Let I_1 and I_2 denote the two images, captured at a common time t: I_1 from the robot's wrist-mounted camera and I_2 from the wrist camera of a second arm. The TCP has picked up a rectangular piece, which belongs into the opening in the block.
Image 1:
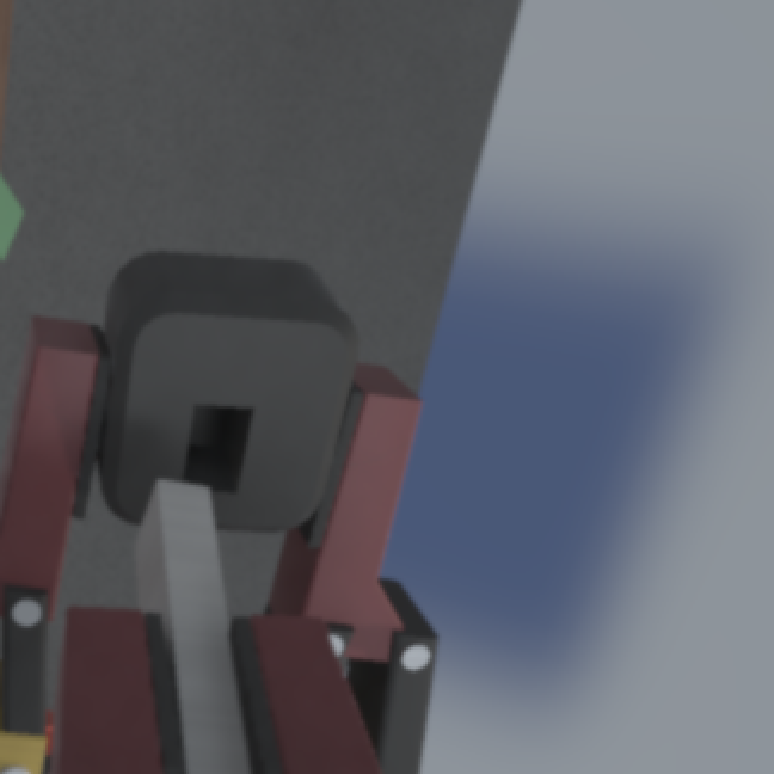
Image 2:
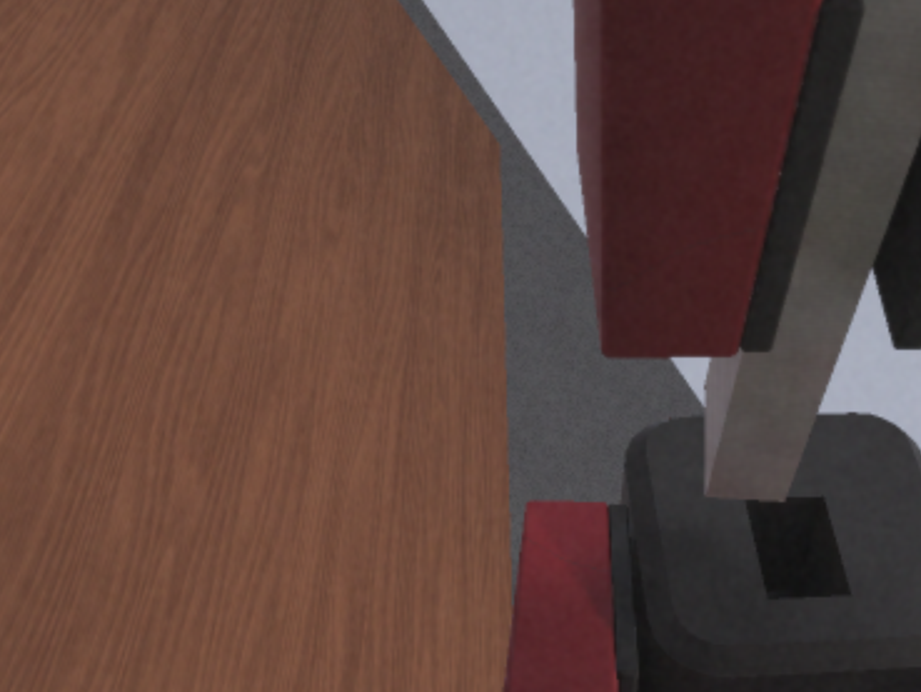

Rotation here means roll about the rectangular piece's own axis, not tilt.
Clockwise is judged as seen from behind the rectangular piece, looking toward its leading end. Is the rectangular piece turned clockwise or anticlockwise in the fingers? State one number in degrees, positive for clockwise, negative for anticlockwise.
7
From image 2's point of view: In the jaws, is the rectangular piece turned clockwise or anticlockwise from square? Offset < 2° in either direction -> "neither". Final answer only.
Clockwise
